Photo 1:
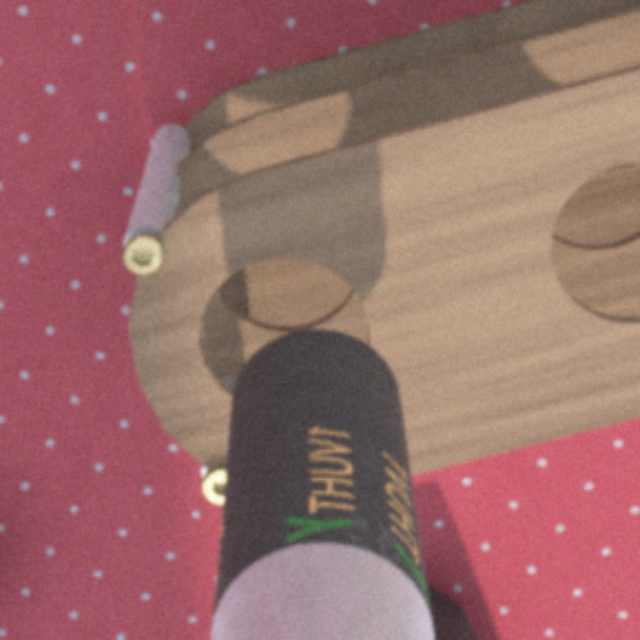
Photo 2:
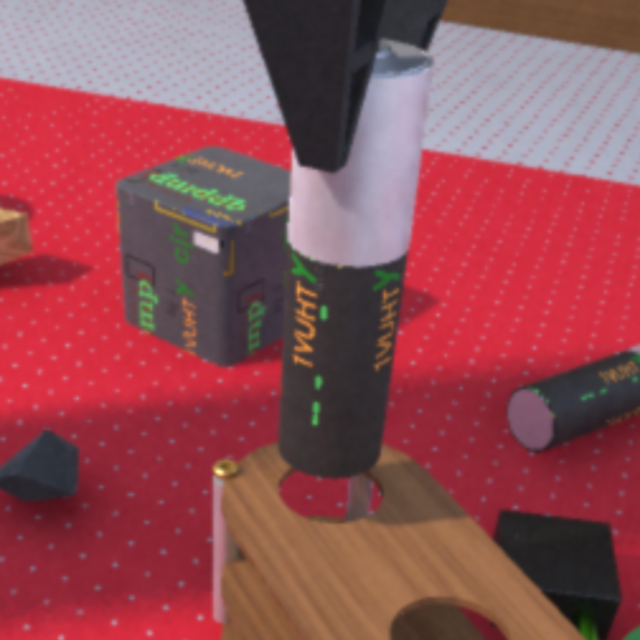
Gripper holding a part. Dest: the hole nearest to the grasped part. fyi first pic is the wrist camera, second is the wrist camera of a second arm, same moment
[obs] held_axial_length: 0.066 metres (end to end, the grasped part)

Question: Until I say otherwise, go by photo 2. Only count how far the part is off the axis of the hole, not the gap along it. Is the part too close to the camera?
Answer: Yes.
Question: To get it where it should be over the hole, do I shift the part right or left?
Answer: right
